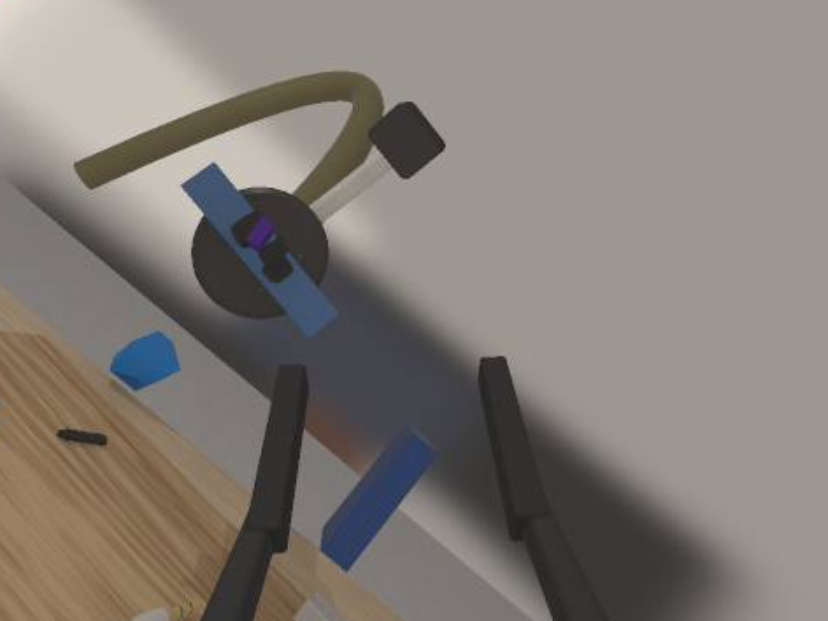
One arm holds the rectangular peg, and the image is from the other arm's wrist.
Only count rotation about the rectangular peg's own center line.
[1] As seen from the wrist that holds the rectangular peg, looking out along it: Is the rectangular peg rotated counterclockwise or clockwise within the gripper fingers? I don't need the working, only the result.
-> clockwise
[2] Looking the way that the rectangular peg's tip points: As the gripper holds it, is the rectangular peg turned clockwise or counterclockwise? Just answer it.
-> clockwise
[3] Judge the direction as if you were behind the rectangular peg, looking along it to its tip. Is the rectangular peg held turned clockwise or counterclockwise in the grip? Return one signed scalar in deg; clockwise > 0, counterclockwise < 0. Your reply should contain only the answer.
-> 18
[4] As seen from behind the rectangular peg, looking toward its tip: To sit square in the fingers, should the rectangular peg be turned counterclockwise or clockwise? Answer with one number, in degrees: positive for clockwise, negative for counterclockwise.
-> -18
